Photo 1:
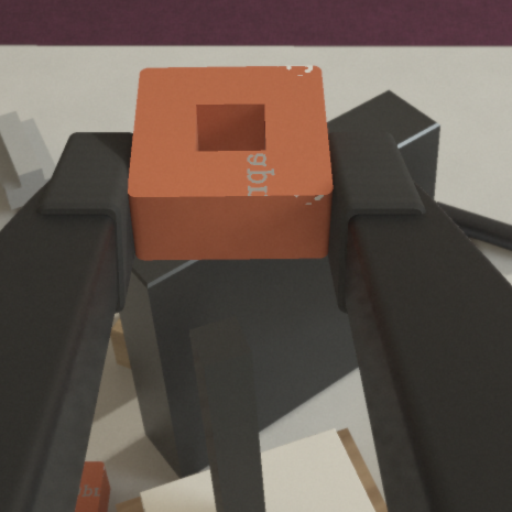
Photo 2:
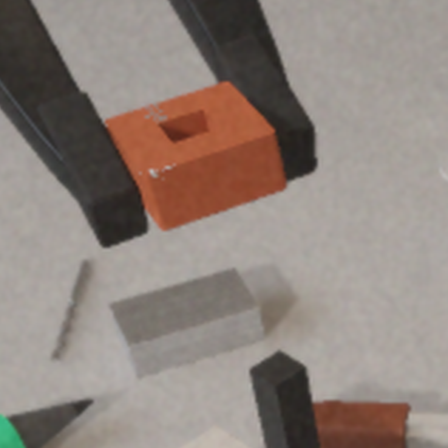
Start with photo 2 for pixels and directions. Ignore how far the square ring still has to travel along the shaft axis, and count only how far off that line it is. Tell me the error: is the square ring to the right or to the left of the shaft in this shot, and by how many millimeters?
To the left, 6 millimeters
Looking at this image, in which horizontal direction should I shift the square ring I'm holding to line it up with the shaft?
To the right.
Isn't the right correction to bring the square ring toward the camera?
Yes
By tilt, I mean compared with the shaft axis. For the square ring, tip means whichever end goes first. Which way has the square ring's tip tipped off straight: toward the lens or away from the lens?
Toward the lens, by 2°.
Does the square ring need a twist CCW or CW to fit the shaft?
It needs a 19° twist CCW.
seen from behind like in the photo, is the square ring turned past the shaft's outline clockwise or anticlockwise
clockwise
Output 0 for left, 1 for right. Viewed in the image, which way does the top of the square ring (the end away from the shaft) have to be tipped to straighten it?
1
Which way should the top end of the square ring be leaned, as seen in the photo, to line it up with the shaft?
Right
